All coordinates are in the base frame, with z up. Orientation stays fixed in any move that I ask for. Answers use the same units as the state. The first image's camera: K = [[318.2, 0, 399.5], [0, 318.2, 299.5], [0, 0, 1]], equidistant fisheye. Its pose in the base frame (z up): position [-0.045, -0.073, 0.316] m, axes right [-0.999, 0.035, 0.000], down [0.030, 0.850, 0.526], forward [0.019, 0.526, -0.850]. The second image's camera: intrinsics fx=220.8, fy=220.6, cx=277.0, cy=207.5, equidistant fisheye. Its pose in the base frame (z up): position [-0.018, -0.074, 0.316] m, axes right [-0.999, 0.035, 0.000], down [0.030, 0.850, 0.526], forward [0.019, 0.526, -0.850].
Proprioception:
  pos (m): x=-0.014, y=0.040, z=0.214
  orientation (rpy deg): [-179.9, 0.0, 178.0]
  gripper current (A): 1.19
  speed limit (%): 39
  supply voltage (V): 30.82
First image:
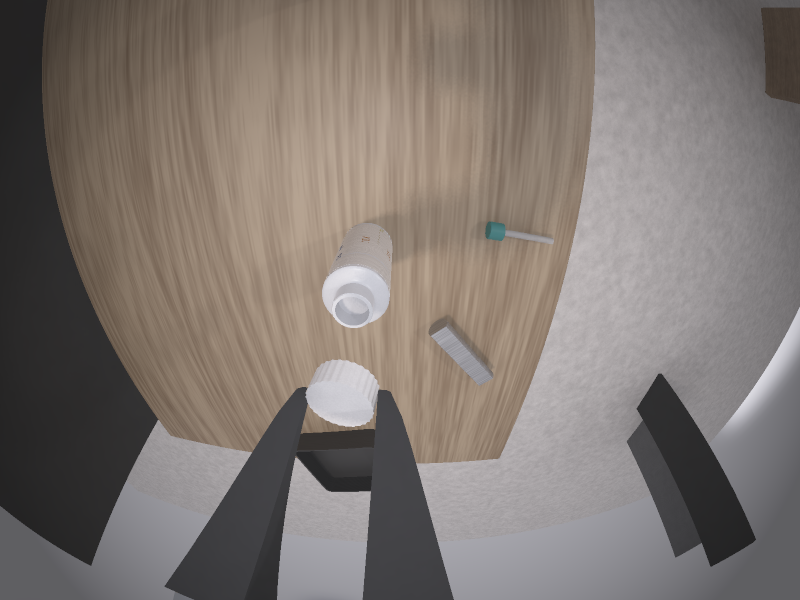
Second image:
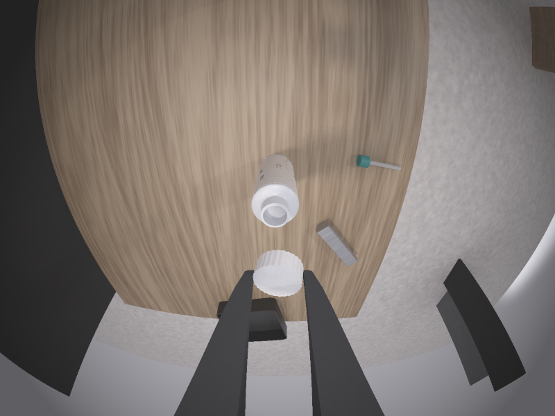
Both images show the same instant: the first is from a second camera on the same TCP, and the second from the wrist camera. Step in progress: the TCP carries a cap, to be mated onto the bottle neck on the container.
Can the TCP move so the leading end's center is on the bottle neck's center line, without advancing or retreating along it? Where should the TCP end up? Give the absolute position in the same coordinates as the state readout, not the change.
x=-0.010, y=0.036, z=0.214
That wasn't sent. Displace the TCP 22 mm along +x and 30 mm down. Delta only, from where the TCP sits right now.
x=0.022, y=0.000, z=-0.030
